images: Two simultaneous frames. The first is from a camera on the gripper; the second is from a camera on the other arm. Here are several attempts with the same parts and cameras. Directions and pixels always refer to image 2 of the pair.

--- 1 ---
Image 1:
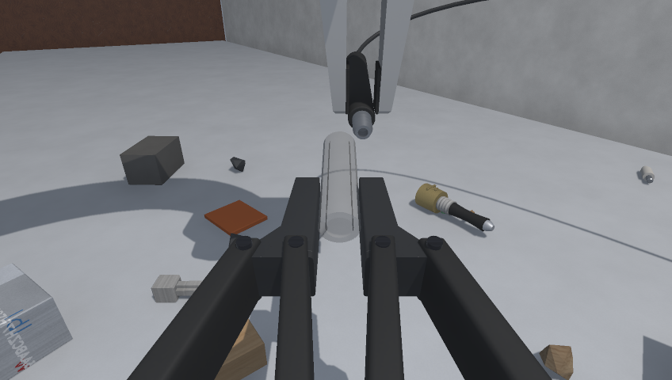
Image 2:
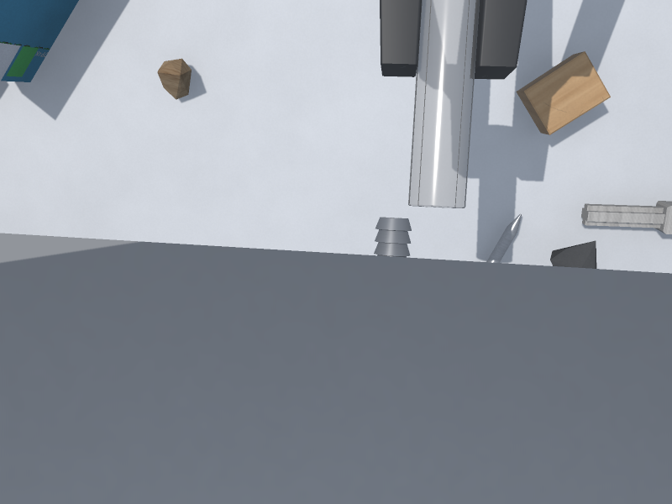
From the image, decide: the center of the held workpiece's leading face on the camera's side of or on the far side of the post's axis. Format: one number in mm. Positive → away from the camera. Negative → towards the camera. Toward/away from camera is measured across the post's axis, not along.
5
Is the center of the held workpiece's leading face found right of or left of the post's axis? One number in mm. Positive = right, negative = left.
11
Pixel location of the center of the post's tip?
(394, 217)

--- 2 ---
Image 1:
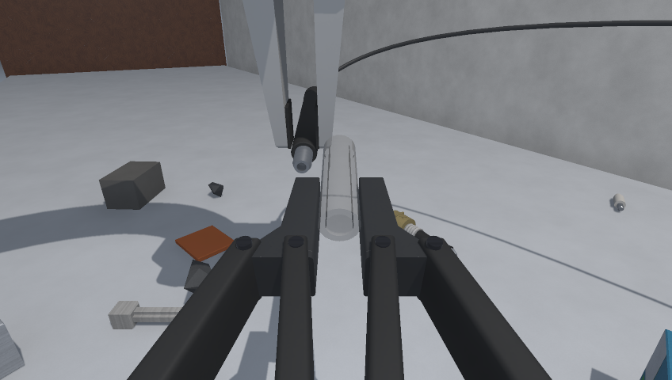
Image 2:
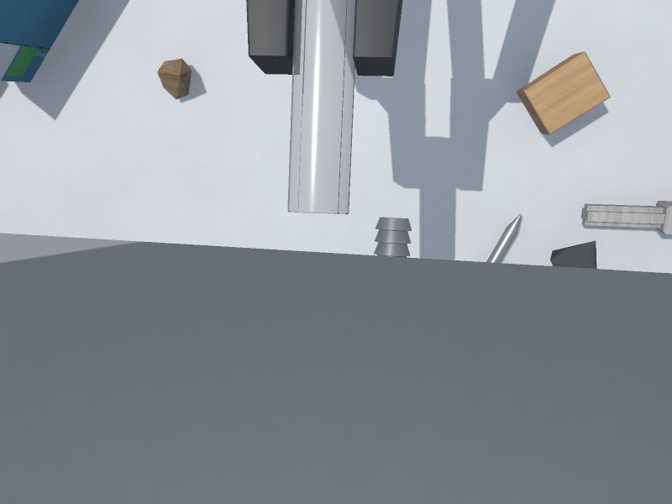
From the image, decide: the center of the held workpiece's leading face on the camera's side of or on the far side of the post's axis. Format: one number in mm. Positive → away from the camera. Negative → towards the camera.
-9
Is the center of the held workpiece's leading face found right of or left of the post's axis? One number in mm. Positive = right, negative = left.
-19
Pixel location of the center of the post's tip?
(394, 217)

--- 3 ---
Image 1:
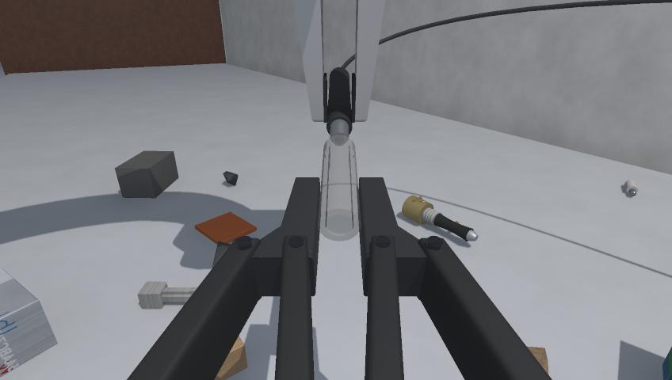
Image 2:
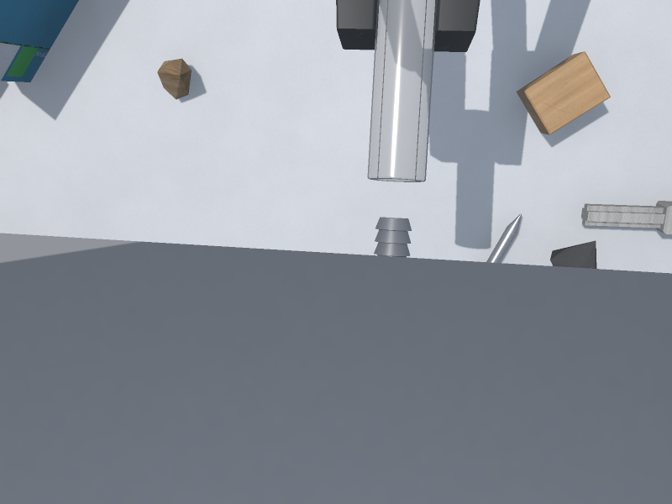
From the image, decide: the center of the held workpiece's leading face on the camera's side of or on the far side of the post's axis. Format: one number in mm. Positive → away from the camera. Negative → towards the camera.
0
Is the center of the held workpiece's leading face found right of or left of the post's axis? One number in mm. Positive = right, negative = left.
0
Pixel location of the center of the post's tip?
(394, 217)

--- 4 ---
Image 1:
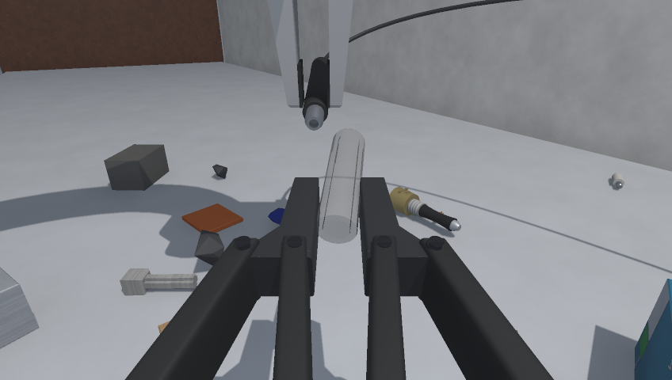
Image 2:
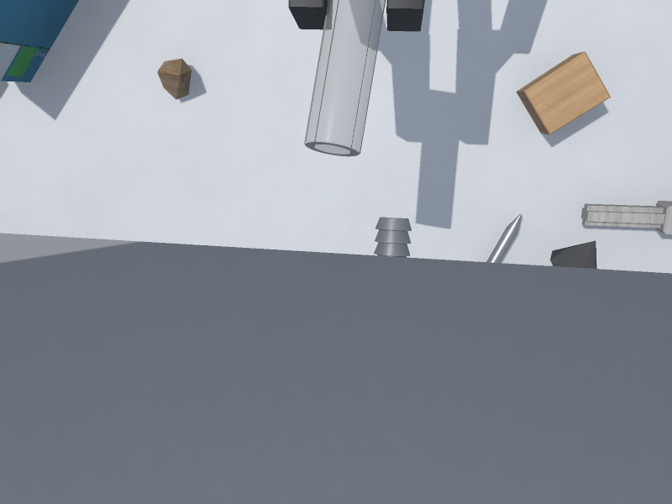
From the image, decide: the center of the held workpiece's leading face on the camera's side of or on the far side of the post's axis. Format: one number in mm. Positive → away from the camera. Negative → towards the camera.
2
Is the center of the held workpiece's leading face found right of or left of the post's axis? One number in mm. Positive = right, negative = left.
-17
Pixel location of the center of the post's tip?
(394, 217)

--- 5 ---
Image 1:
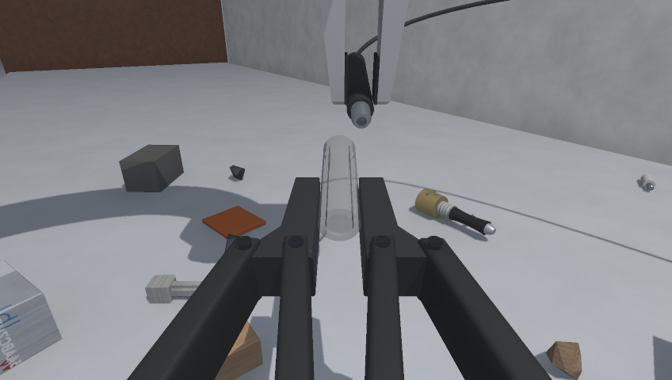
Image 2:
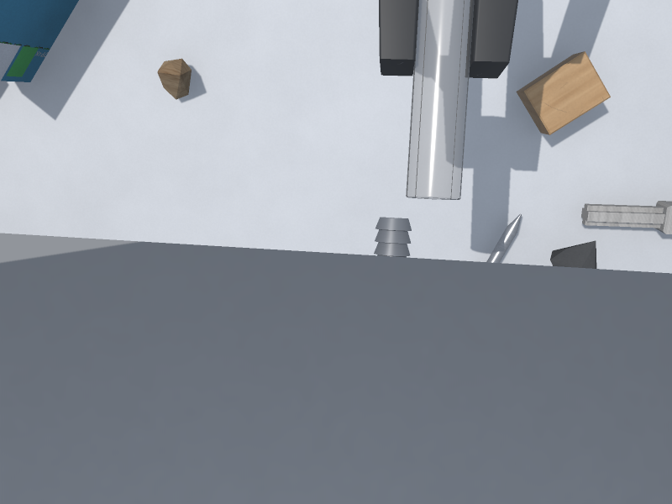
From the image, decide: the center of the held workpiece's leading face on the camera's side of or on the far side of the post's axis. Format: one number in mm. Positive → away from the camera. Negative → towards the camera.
12
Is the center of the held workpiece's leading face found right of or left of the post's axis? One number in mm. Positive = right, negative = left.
10
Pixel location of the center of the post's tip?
(394, 217)
